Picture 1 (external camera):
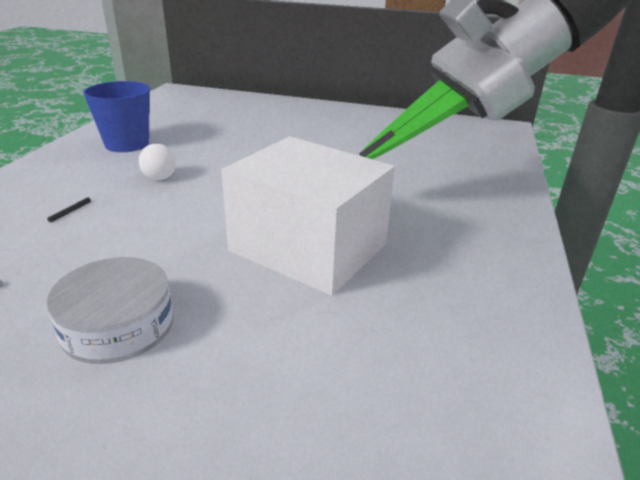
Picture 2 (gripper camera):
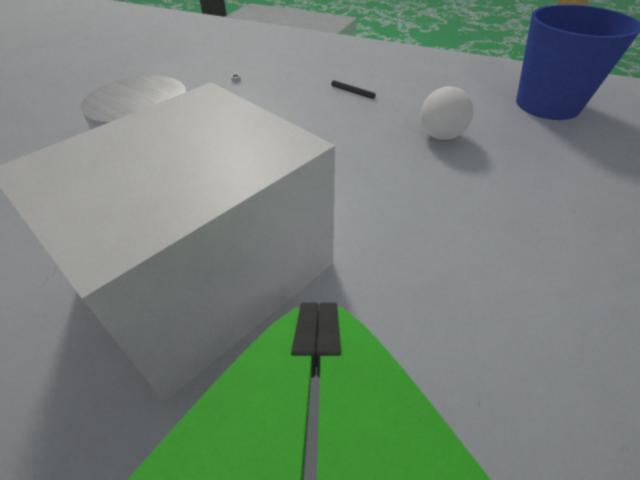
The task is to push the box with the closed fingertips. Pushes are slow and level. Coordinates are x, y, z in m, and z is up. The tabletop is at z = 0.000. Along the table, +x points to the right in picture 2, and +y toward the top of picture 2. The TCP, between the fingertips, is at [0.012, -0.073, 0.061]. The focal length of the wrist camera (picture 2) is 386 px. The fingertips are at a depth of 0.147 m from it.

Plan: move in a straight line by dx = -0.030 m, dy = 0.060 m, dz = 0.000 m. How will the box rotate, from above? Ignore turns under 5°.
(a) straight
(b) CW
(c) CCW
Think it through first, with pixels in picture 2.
The push goes from [318, 312] to [257, 207].
In picture 2, it goes mostly up.
The center of mass is at [190, 224]. Projected to the push's height, it's at [180, 198].
The push's line passes right of the center of mass.
Pushing up, right of the center of mass, turns it counterclockwise.
Answer: c

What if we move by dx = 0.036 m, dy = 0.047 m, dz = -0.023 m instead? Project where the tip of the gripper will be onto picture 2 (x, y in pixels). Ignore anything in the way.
[390, 257]

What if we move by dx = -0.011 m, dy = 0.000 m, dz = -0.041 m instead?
[296, 361]

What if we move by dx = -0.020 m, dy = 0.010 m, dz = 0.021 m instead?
[262, 255]

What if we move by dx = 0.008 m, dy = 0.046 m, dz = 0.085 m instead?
[339, 25]

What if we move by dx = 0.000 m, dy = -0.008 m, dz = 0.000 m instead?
[318, 330]

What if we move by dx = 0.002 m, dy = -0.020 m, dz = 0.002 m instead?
[324, 357]

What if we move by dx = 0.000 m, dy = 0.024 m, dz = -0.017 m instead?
[319, 288]

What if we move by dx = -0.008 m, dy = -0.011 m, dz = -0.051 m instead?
[303, 394]
